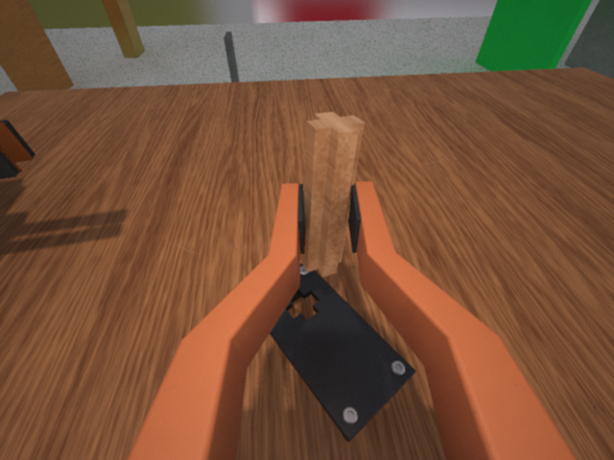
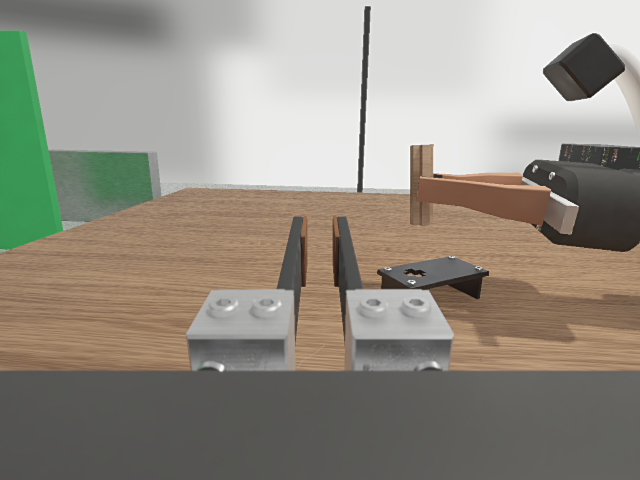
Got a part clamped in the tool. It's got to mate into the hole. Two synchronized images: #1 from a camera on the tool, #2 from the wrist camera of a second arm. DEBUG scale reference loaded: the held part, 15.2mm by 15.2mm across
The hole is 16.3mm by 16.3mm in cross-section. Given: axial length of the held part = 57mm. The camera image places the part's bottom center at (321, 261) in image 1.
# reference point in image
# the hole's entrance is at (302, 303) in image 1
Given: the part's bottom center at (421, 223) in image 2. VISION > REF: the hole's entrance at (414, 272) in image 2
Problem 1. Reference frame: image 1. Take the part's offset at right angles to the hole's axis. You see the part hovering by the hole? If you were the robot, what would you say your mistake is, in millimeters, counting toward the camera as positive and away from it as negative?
+2.0 mm
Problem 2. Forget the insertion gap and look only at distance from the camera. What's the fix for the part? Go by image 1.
Move it away from the camera.
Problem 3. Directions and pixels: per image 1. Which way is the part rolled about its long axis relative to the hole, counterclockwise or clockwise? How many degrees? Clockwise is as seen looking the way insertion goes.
15° clockwise
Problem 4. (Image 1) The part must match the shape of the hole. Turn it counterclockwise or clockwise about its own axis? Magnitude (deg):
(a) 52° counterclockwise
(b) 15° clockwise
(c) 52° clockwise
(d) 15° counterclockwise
d
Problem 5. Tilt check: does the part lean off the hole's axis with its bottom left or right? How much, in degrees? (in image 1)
3° left
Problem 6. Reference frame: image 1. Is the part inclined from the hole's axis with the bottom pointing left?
yes
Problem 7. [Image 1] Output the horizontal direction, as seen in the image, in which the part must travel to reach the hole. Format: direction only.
left
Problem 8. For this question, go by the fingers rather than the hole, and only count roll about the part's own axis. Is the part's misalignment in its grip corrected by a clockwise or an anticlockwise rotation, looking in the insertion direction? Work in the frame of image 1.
Clockwise
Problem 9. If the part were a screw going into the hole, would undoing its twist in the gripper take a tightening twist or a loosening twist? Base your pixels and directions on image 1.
It would take a tightening twist of 24 degrees.
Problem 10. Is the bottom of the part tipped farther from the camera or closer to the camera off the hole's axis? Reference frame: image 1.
closer
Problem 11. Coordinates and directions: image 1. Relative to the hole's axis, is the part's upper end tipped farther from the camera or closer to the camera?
farther
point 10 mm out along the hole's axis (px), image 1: (302, 292)
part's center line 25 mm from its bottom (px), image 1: (326, 212)
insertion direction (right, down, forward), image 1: [0.01, 0.71, 0.71]
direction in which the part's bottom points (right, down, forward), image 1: [-0.04, 0.76, 0.65]
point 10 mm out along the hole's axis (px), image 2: (415, 260)
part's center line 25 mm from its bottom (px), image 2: (421, 190)
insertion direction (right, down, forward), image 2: [-0.01, 0.96, 0.29]
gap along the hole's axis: 35.7 mm
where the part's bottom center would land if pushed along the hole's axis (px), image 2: (417, 269)
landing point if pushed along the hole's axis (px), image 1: (319, 307)
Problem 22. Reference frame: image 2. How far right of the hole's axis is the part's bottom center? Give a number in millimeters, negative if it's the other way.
1.6
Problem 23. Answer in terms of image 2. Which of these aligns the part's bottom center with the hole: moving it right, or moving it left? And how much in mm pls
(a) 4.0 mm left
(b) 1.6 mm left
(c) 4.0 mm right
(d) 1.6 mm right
b
